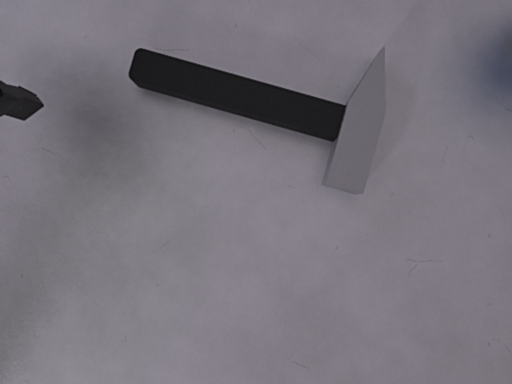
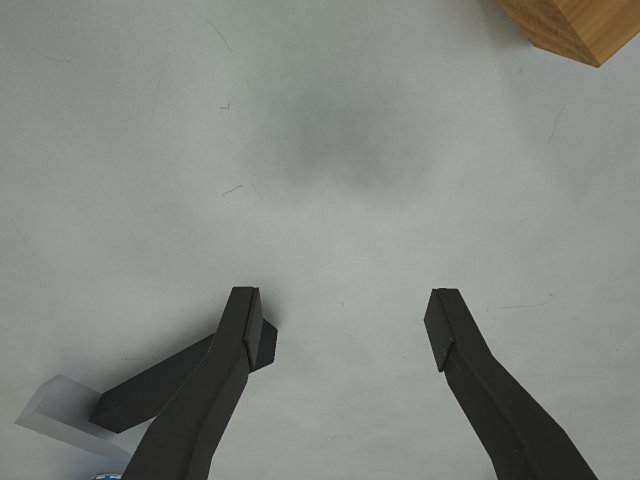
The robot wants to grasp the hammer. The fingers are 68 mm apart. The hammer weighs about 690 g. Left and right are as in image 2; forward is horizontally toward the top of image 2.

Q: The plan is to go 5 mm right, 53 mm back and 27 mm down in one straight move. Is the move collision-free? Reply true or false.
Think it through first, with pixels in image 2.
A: Path of the gripper's tip: (344, 303) to (346, 331)
Height above the table: 54 mm to 27 mm
Nothing is in the way.
Answer: true
